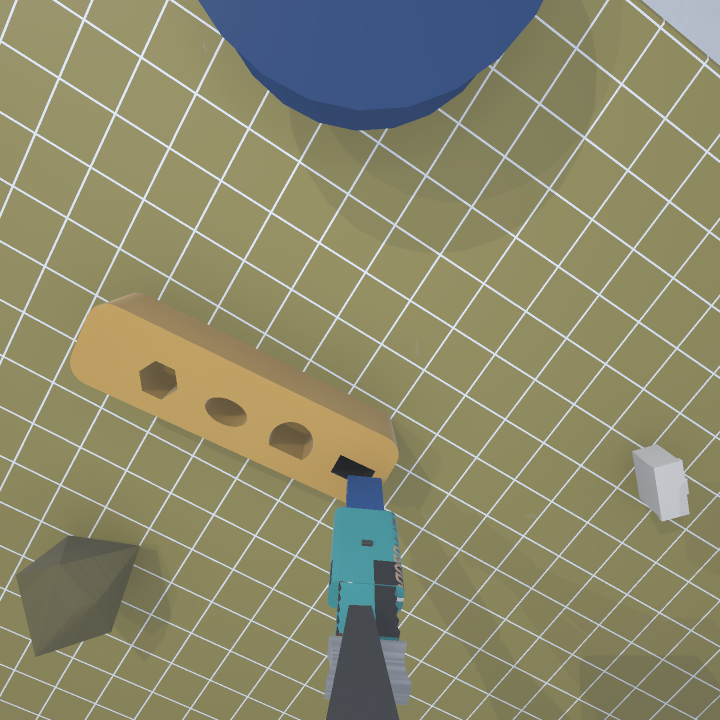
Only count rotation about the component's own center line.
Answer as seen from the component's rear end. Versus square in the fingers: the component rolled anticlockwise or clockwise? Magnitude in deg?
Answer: Clockwise, 4°
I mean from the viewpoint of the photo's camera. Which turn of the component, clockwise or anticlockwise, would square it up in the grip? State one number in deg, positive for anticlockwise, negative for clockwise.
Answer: 4
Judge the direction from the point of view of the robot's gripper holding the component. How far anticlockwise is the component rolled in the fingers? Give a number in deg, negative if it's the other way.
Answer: -4
